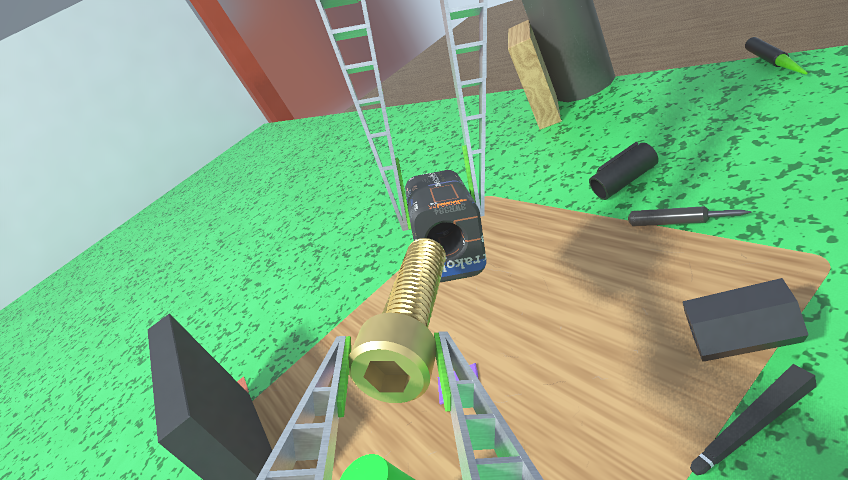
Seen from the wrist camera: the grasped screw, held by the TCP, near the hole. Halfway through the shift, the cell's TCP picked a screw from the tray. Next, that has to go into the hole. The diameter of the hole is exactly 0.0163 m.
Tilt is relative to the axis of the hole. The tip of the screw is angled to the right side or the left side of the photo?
It is angled to the right side.

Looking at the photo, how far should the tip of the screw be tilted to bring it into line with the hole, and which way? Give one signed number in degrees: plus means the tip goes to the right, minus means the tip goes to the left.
-17°

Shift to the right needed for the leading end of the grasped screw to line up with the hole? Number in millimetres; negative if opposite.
8.9

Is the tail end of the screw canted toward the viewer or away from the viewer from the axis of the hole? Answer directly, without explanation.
away

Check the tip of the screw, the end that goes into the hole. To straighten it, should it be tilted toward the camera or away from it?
Away from it

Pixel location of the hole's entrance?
[446, 241]

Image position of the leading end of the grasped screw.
[426, 254]

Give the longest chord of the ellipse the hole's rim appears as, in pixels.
39 px

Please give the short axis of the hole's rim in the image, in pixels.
36 px

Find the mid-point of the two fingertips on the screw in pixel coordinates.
[392, 341]

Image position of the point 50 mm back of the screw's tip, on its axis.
[398, 341]

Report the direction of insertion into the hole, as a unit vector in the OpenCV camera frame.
[-0.07, -0.34, 0.94]

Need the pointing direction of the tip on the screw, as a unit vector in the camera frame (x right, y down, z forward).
[0.18, -0.52, 0.83]

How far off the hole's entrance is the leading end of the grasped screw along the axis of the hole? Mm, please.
13.3 mm

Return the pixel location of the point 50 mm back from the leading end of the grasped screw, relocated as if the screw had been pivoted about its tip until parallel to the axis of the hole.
[439, 315]

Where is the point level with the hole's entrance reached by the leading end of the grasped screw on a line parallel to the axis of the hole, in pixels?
[424, 242]
